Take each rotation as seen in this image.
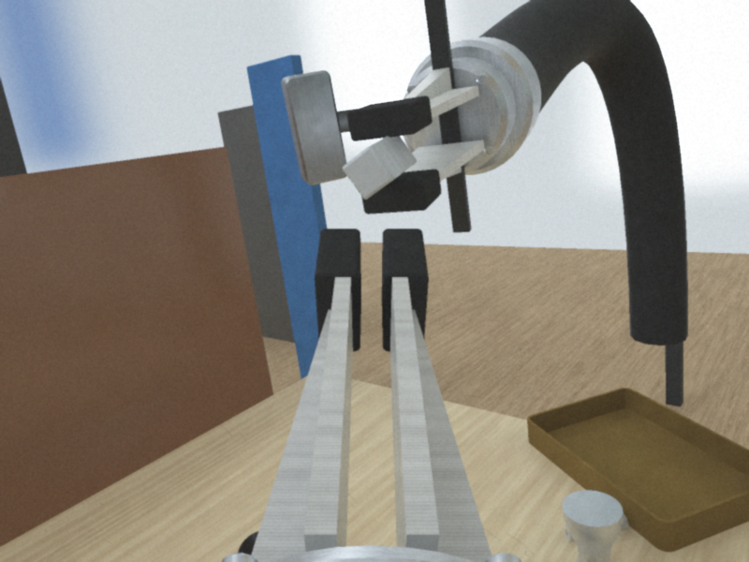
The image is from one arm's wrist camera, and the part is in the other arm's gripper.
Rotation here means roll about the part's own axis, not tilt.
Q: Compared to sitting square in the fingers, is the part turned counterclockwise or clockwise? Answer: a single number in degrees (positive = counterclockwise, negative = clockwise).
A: +28
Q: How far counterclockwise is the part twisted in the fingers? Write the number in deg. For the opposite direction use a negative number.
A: +28
